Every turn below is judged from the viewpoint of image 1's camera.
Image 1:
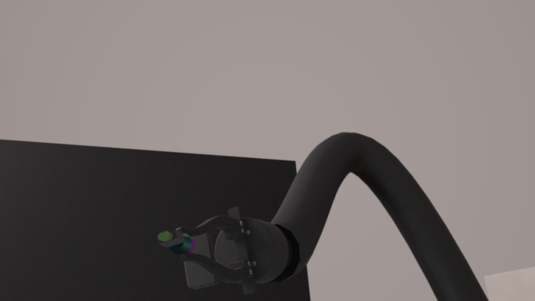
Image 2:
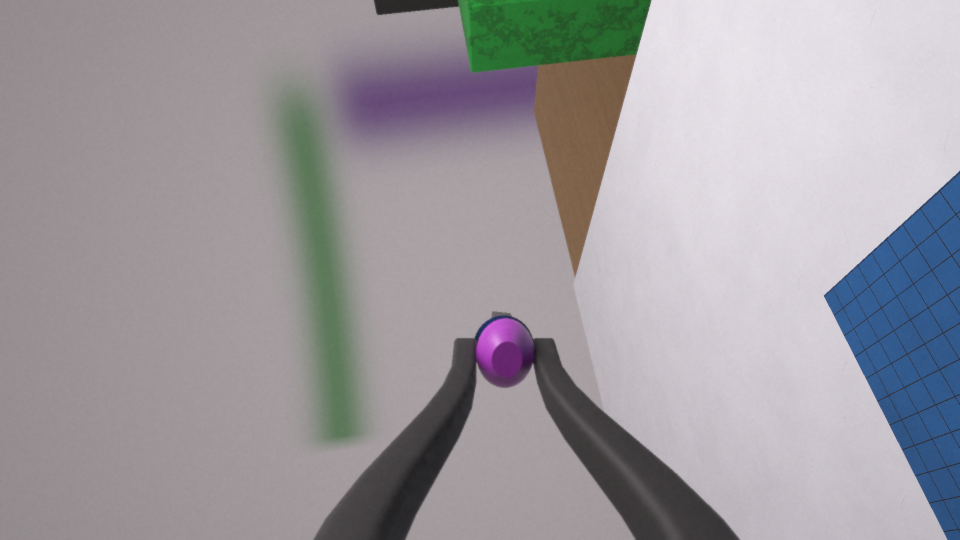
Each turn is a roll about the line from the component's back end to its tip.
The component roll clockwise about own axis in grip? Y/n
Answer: no

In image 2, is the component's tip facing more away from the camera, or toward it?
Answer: away
